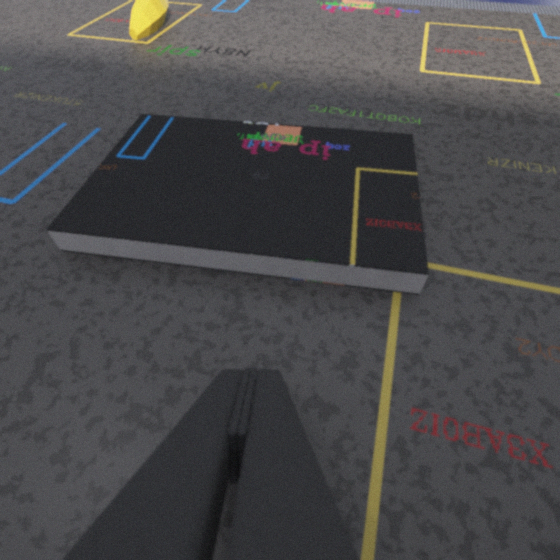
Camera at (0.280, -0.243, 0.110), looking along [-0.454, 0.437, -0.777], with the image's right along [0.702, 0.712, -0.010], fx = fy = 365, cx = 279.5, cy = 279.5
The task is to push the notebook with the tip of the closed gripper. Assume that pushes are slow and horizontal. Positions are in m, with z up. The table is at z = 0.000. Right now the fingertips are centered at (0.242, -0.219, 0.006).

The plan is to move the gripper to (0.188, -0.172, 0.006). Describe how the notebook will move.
It slides along with almost no turn.

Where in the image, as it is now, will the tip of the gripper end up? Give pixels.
(248, 224)
